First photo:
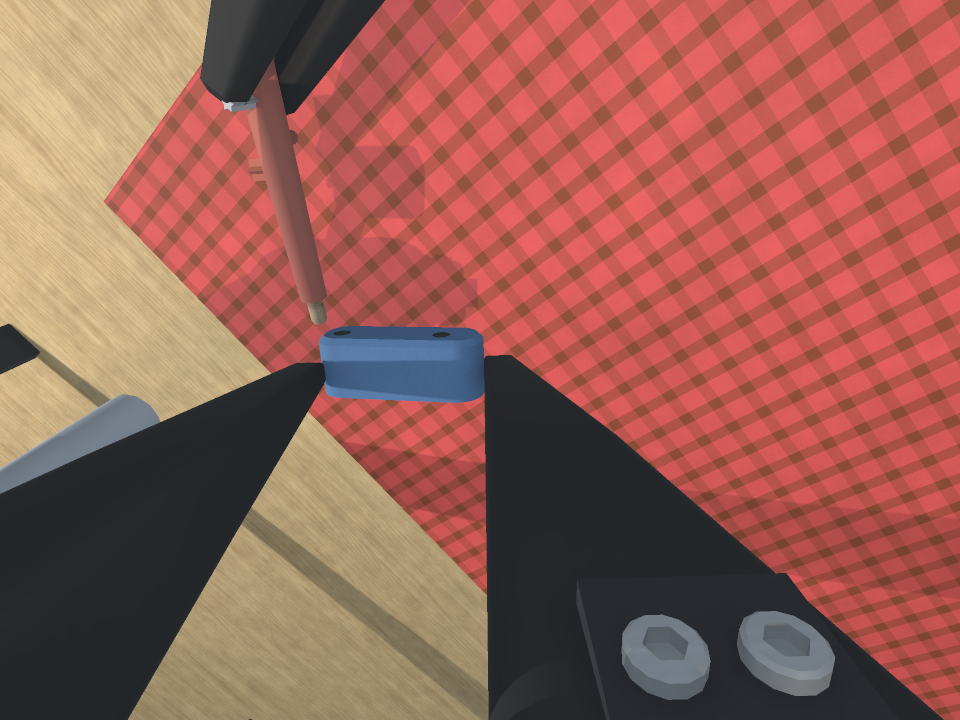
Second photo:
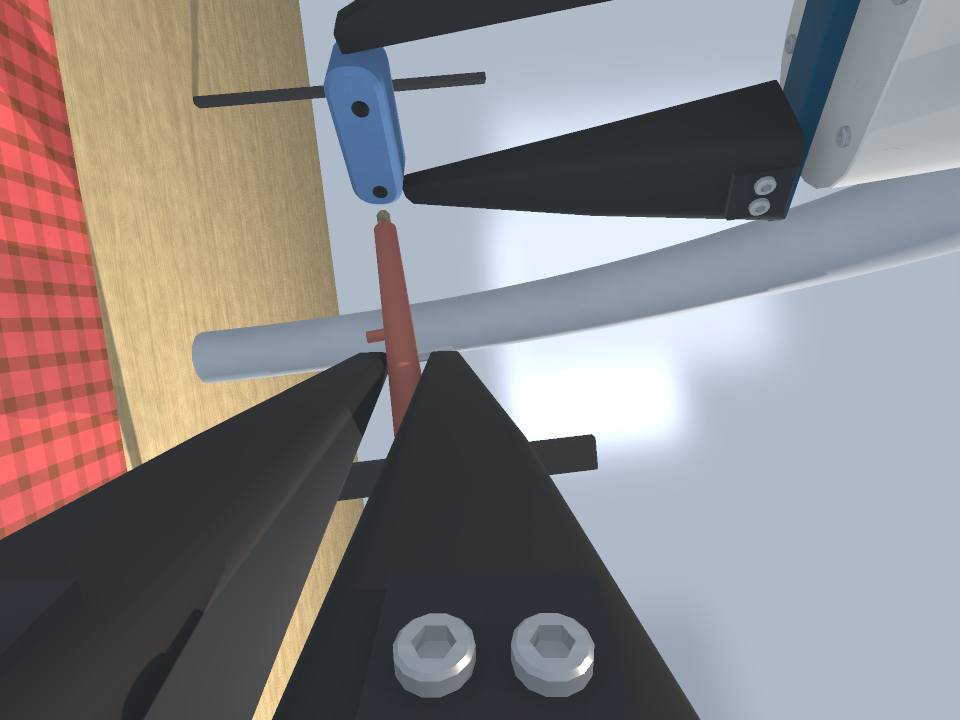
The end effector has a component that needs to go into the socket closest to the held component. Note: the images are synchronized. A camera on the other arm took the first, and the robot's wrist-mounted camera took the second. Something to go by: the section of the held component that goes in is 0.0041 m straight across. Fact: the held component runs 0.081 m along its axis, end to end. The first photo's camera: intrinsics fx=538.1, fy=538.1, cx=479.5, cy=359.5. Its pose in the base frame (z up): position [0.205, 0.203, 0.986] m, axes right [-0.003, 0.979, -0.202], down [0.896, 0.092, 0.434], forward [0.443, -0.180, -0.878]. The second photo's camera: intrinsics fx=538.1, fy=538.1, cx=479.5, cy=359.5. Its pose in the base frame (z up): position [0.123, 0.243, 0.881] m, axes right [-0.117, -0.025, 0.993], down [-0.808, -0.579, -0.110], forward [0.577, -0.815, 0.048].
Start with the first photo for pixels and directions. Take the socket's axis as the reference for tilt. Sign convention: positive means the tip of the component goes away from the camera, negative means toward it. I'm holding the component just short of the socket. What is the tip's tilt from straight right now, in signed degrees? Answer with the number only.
9
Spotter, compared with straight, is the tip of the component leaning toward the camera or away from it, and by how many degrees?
Away from the camera, 9°
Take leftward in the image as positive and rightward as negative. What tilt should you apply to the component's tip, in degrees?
6°
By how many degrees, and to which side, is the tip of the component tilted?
6° to the right
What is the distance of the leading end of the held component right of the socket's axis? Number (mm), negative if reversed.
-5.2
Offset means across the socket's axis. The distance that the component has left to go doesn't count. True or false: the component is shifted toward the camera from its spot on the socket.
False
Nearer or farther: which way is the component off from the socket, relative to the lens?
Farther
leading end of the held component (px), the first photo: (320, 321)
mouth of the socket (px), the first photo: (342, 332)
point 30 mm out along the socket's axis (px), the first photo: (327, 217)
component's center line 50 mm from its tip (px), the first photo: (267, 118)
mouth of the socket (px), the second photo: (380, 192)
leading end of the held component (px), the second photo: (383, 213)
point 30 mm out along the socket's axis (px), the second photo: (369, 267)
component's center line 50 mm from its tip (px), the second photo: (401, 347)
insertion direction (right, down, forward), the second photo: [0.00, -0.85, 0.52]
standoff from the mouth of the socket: 3.0 mm
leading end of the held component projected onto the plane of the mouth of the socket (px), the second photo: (383, 206)
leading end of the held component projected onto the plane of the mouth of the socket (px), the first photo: (321, 332)
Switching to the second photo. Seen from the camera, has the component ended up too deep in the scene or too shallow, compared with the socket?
Too deep
